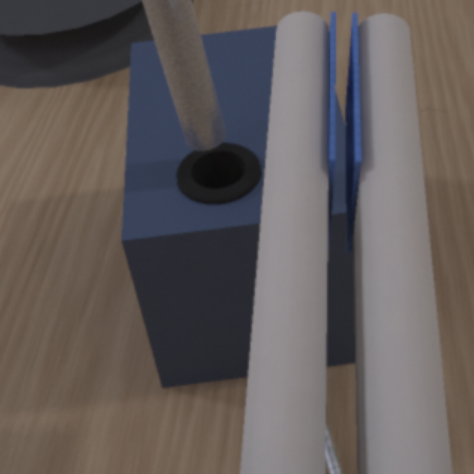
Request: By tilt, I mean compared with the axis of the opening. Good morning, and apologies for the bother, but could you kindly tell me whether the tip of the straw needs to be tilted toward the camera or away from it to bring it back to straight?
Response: Away
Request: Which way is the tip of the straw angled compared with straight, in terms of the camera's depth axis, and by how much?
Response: Toward the camera, 3°
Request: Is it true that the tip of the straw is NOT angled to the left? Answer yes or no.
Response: yes
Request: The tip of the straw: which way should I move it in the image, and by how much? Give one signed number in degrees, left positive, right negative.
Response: 6°
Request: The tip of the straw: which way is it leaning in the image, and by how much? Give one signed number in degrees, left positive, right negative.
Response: -6°
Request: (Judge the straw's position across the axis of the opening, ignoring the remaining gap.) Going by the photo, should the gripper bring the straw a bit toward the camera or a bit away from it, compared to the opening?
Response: A bit toward the camera, 2 mm.
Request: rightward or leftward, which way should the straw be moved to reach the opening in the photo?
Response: rightward
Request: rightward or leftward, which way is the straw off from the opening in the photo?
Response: leftward
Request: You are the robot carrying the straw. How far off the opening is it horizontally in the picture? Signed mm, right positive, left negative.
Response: -1 mm
